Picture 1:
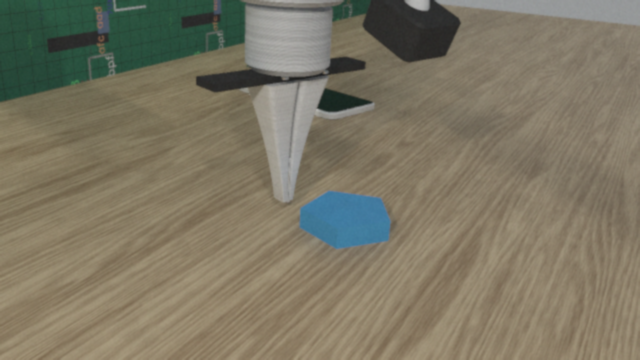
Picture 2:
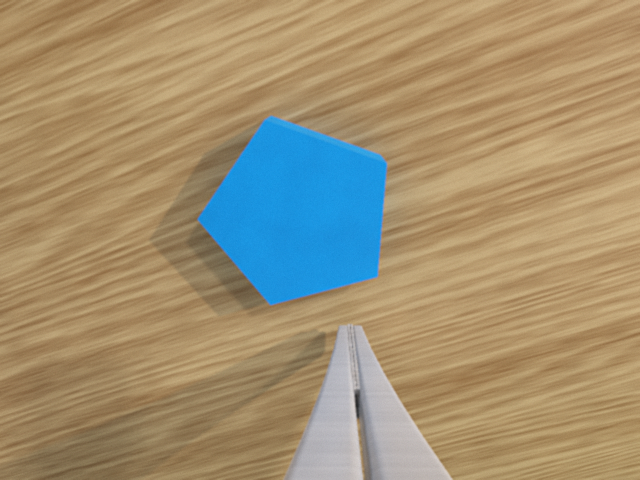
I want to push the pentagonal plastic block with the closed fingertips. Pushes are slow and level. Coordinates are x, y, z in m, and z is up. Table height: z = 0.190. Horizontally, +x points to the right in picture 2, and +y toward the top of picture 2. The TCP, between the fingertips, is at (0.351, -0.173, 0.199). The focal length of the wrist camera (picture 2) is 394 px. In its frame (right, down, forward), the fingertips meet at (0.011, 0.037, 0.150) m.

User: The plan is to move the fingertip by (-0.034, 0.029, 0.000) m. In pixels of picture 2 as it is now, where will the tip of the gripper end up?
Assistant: (255, 267)

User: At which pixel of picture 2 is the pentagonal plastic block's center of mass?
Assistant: (300, 214)

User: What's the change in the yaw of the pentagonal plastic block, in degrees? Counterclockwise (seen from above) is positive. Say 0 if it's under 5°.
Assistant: -30
